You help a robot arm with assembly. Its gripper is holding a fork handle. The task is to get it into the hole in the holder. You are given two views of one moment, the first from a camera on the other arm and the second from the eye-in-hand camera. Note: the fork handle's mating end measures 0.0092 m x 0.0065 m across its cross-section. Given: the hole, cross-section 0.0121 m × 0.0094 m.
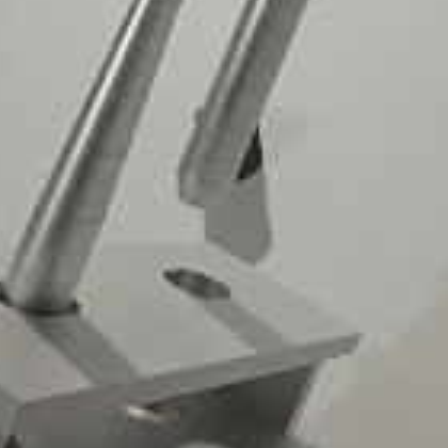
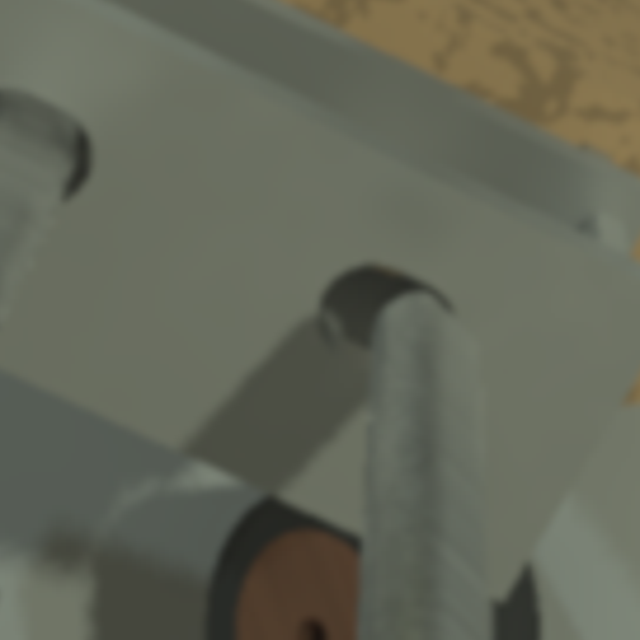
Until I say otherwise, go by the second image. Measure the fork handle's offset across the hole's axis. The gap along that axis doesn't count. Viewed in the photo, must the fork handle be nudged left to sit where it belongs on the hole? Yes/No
Yes
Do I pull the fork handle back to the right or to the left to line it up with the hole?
left
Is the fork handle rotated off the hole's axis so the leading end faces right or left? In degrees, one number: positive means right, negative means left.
0.0
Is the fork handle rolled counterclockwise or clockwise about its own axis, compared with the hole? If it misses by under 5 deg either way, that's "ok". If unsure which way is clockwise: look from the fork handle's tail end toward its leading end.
Clockwise
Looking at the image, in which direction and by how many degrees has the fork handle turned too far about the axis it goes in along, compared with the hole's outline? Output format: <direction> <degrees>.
clockwise 21.3
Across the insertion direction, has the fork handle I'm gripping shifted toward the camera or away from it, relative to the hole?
It has shifted toward the camera.
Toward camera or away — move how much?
6 mm away from the camera.
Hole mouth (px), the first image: (198, 284)
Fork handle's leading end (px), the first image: (193, 203)
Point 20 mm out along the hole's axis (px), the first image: (249, 160)
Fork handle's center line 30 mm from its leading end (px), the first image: (269, 21)
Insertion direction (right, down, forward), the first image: [-0.38, 0.92, 0.01]
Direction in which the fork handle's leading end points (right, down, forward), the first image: [-0.38, 0.92, 0.01]
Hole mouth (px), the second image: (387, 322)
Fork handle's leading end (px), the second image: (426, 321)
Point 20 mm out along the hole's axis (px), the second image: (381, 451)
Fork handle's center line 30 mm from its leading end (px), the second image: (425, 540)
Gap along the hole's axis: 10 mm
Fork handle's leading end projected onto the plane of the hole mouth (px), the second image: (426, 263)
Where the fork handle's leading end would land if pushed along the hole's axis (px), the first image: (168, 264)
